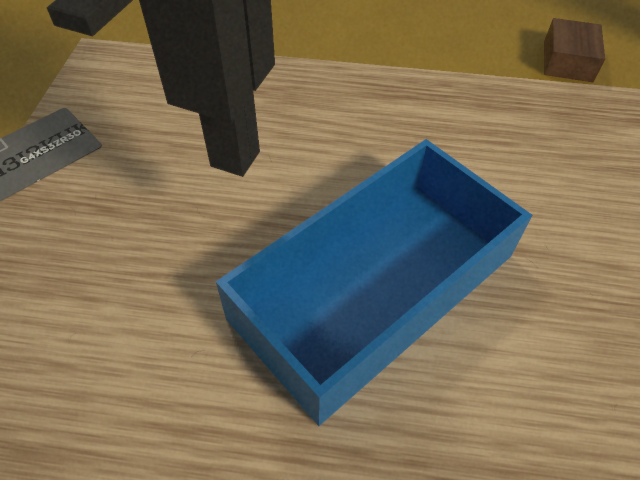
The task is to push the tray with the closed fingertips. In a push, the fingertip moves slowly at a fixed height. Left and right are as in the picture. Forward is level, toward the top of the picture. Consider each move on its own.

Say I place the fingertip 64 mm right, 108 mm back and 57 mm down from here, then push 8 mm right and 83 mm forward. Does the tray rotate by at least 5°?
Yes.

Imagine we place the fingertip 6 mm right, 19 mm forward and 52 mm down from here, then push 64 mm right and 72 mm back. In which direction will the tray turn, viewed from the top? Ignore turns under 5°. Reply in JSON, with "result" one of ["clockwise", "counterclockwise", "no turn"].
{"result": "counterclockwise"}

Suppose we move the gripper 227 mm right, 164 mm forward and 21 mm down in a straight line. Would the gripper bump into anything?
No.

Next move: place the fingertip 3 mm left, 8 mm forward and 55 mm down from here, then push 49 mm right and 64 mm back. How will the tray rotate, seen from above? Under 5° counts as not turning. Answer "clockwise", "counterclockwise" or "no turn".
counterclockwise

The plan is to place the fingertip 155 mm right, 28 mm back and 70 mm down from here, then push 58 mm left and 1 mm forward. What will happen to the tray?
It slides, and turns counterclockwise by about 20° (seen from above).

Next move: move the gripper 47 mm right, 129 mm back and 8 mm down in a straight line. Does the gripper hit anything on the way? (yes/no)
no

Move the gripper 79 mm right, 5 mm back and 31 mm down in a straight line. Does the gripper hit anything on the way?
No

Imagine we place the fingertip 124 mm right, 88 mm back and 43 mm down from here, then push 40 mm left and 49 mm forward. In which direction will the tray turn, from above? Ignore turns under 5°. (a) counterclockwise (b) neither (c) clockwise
b

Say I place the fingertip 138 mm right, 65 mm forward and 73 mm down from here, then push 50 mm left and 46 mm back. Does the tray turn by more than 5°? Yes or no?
Yes
